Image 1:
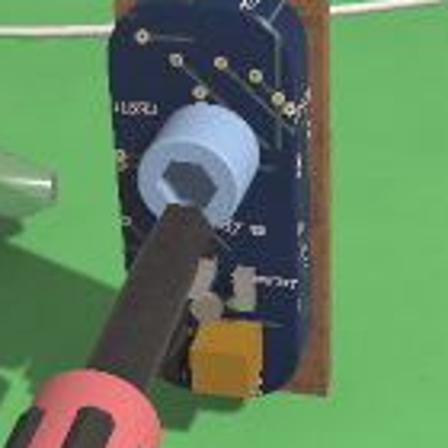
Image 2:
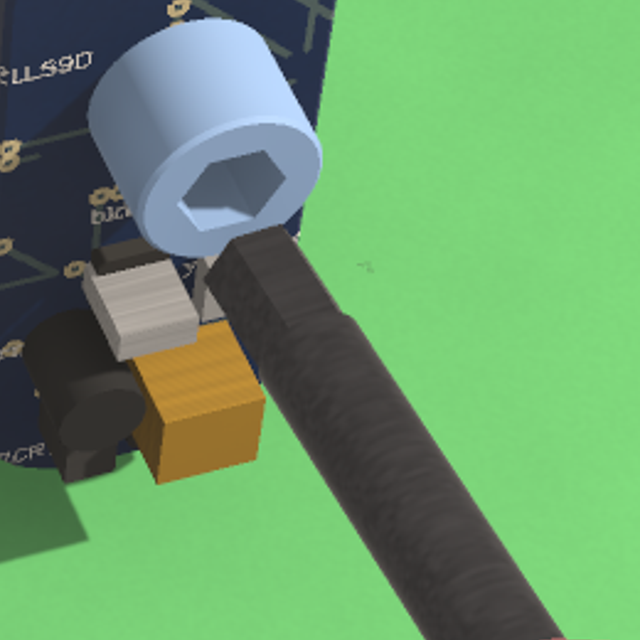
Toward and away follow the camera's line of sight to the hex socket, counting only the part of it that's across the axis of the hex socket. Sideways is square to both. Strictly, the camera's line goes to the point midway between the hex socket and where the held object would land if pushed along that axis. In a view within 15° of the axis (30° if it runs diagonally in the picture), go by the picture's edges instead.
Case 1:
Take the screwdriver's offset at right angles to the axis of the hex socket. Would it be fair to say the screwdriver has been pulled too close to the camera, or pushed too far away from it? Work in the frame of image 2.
pushed
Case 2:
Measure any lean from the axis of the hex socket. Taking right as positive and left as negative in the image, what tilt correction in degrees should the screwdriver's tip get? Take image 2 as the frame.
4°
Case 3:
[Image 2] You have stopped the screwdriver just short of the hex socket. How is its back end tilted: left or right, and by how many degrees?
Right, 4°
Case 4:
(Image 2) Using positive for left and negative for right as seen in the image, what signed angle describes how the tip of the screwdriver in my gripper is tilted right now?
4°
